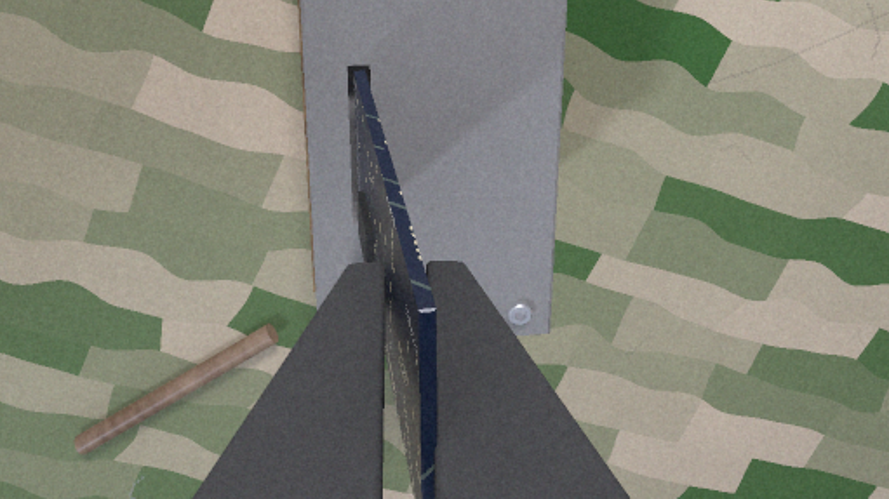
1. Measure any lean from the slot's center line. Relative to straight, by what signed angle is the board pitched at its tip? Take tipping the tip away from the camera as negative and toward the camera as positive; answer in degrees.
-4°

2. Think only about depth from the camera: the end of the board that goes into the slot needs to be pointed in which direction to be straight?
Toward the camera

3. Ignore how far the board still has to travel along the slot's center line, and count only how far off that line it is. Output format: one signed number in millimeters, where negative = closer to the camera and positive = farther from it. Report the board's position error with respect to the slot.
-0.8

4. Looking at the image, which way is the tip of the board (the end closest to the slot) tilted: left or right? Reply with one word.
left
